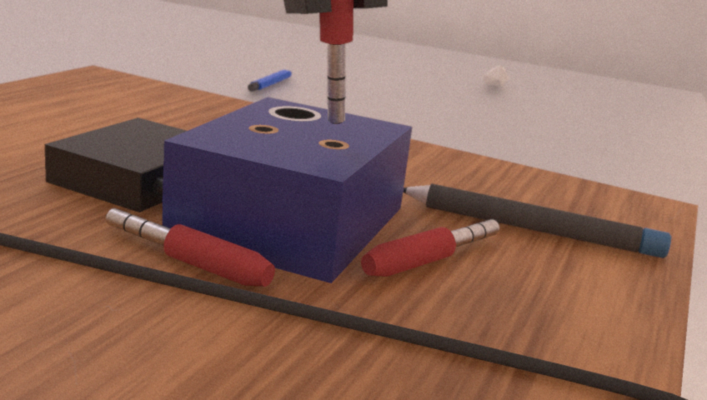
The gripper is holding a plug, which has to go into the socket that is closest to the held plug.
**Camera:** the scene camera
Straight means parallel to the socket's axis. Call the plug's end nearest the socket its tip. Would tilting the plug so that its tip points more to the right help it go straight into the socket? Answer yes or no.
no
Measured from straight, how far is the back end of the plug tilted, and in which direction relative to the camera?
5°, toward the camera
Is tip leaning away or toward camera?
away
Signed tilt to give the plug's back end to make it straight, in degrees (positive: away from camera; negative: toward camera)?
+5°
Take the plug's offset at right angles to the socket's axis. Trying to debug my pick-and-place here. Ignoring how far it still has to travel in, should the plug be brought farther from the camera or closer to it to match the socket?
Farther
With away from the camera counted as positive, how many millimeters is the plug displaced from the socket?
-2 mm
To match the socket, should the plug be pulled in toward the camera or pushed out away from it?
Pushed out
